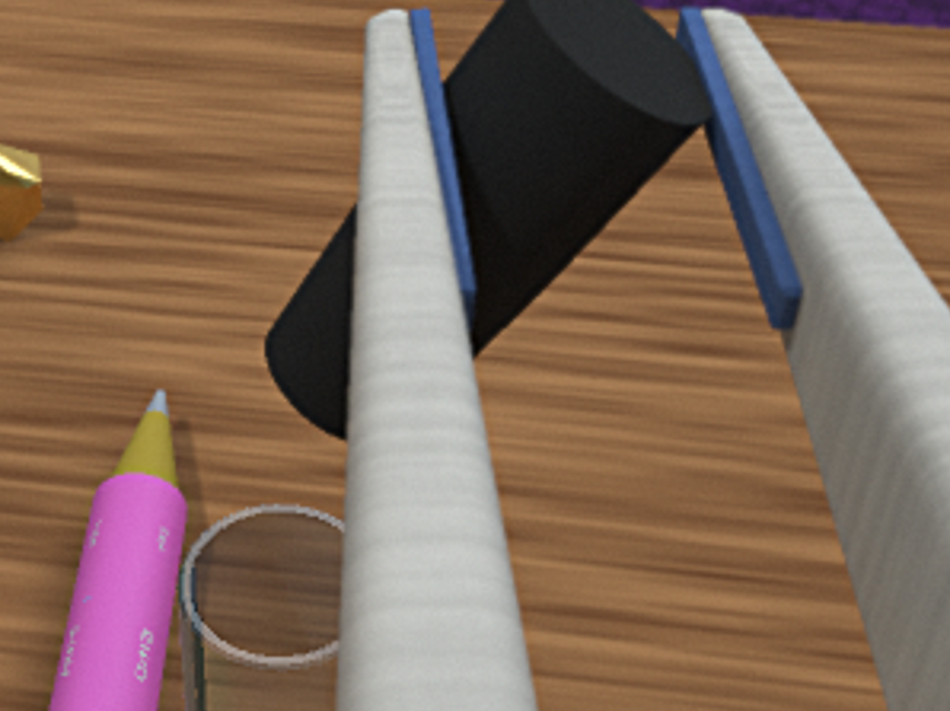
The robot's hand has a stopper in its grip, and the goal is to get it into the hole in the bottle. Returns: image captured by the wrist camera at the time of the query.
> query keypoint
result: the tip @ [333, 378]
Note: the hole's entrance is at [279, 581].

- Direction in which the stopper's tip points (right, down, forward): [-0.51, 0.72, 0.47]
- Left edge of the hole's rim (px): [189, 580]
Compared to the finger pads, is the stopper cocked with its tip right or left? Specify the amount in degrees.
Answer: Left, 30 degrees
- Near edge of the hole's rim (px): [278, 657]
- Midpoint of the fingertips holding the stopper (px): [552, 25]
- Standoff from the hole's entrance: 29 mm
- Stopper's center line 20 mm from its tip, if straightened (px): [335, 214]
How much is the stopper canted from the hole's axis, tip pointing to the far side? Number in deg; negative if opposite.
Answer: -2
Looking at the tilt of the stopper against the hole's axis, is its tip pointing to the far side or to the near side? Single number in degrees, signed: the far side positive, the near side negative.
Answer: -2
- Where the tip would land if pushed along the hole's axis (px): [331, 579]
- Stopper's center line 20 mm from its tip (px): [453, 237]
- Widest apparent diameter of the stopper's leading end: 163 px
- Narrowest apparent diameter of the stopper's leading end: 93 px
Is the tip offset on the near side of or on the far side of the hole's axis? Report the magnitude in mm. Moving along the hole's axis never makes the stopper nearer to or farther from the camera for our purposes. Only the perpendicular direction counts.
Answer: 0 mm
